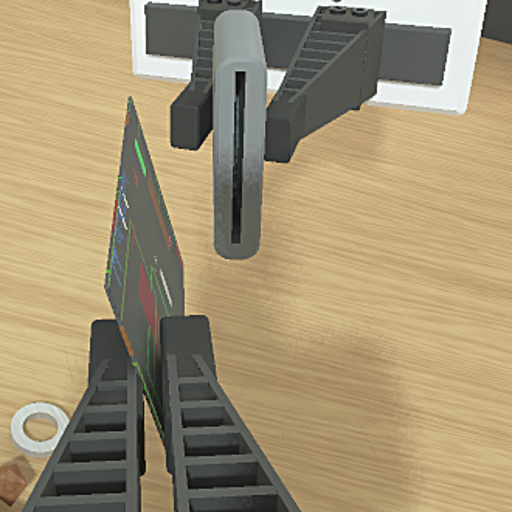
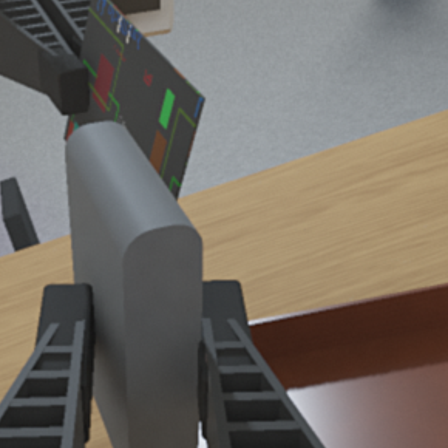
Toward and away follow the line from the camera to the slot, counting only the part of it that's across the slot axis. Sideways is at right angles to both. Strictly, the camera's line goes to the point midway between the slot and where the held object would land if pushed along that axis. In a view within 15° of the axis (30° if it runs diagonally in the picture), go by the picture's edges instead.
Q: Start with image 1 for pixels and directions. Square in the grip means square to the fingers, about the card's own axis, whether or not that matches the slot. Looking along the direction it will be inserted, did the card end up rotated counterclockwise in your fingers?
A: Yes
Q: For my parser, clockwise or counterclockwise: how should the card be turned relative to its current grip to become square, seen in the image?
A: clockwise
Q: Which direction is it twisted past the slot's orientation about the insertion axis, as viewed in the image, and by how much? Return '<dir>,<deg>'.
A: counterclockwise,14
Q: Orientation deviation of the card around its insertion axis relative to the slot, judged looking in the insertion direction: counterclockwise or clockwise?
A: counterclockwise
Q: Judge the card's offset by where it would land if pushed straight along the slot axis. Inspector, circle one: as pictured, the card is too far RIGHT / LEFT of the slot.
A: Left
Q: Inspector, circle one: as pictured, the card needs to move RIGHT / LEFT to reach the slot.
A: Right
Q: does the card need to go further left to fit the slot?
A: no
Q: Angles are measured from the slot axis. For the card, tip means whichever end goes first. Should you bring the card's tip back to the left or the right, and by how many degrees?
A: The right, 2°
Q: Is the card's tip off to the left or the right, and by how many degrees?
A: The left, 2°
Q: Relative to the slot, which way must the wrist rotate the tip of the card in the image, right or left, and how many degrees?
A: Right, 2 degrees
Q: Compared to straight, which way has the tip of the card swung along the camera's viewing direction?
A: Away from the camera
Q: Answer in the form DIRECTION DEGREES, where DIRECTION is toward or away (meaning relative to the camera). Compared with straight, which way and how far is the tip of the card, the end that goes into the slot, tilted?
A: away 2
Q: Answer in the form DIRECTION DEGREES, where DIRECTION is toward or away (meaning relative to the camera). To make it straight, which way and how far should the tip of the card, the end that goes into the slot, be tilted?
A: toward 2
